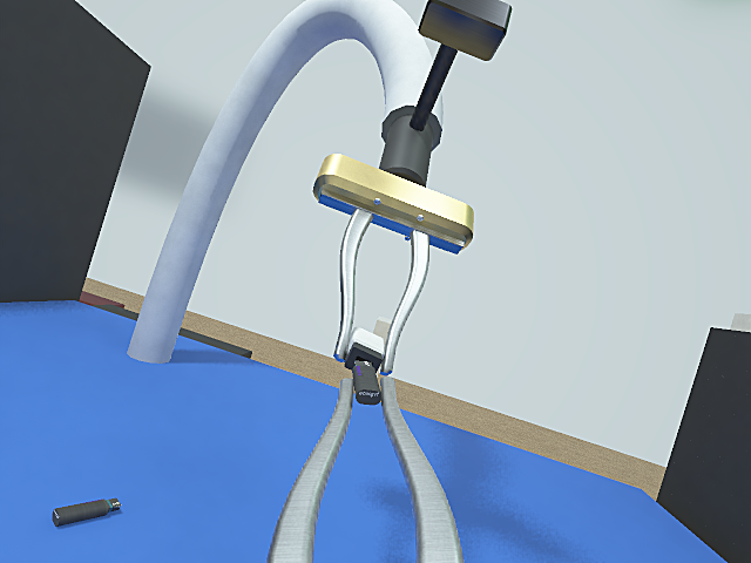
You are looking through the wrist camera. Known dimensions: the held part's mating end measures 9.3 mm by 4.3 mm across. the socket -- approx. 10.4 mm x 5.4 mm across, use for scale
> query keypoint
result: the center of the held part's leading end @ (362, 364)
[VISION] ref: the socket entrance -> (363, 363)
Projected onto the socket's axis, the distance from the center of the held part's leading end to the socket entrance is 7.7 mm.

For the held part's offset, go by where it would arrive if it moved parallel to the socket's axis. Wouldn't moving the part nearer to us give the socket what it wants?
No

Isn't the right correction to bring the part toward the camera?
No

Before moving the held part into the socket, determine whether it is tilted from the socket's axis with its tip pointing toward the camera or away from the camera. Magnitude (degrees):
Toward, 4 degrees

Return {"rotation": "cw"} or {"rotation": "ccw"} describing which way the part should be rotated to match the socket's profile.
{"rotation": "cw"}

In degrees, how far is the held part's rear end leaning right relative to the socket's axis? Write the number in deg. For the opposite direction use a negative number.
7

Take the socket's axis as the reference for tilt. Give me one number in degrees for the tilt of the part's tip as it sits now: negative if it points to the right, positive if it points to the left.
+7°

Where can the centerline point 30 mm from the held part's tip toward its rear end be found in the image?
(367, 391)

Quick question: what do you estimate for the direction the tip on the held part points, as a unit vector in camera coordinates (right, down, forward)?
[-0.12, -0.24, 0.96]

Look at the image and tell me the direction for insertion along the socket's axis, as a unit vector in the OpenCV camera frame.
[-0.01, -0.17, 0.98]

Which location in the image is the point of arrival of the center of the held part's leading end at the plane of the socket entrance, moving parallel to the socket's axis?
(362, 359)
